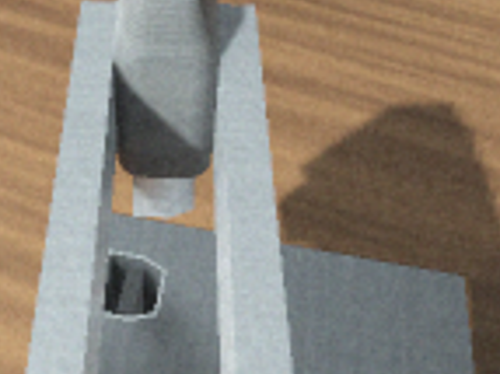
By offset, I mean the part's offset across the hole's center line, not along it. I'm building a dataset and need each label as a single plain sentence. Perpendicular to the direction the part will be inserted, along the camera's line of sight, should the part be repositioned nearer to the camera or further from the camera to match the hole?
It should be repositioned nearer to the camera.

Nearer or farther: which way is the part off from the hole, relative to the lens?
Farther

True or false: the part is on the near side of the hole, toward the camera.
False

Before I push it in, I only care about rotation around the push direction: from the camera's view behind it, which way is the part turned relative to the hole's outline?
Counterclockwise

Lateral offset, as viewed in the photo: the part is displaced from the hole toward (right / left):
Right

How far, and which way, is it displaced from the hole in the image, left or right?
4.3 mm right
